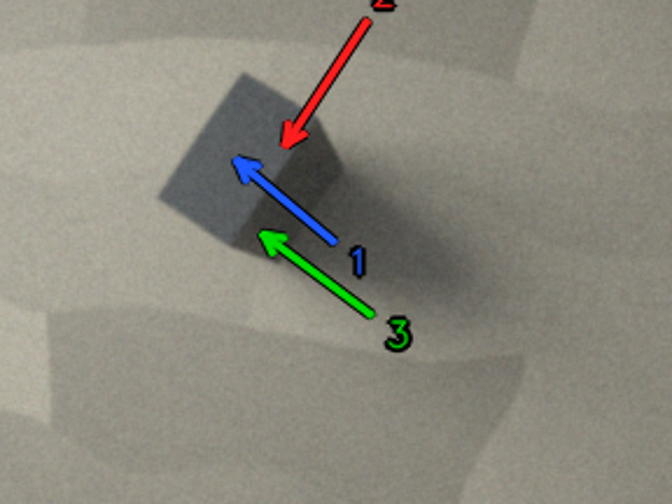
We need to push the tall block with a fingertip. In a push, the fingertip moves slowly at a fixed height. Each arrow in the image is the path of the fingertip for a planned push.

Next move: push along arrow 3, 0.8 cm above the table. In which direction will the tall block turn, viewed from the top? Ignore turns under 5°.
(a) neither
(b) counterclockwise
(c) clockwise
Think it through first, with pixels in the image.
The push goes from (370, 314) to (263, 234).
In the image, it goes mostly left.
The center of mass is at (261, 179). Projected to the push's height, it's at (277, 193).
The push's line passes below the center of mass.
Pushing left, below the center of mass, turns it clockwise.
Answer: c
